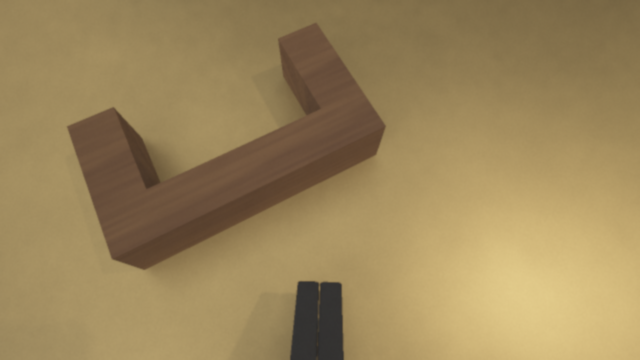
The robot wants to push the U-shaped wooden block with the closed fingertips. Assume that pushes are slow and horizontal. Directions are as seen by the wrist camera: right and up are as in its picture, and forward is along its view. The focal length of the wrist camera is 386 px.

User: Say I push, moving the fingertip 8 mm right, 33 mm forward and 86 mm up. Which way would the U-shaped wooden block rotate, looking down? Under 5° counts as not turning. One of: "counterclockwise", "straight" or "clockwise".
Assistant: counterclockwise

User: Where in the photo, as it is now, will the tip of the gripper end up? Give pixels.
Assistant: (338, 66)

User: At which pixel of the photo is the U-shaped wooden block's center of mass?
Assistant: (240, 156)

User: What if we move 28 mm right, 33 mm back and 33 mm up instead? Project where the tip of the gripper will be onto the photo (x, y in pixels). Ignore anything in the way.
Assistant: (437, 208)

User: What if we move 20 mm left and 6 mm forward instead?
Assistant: (258, 299)
